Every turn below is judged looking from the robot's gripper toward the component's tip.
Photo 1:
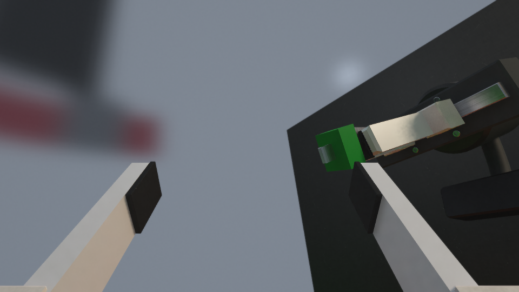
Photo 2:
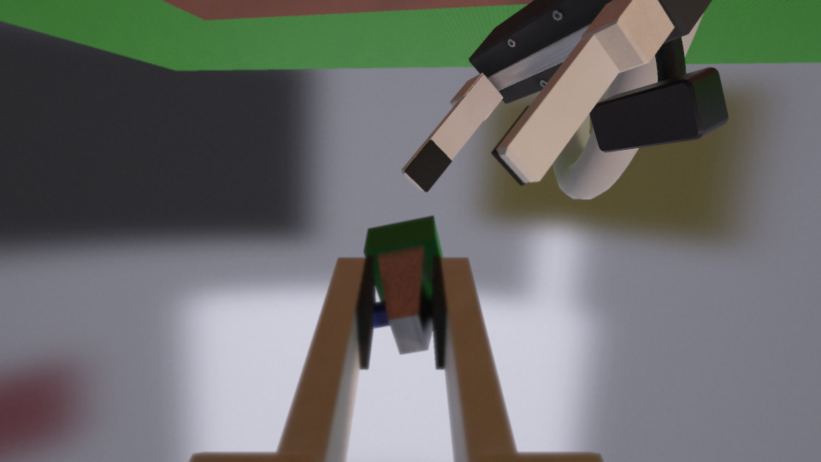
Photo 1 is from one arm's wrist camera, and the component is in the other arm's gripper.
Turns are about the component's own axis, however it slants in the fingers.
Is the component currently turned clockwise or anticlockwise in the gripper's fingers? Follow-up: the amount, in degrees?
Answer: Anticlockwise, 13 degrees
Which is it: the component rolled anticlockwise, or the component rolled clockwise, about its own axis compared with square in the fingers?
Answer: Anticlockwise
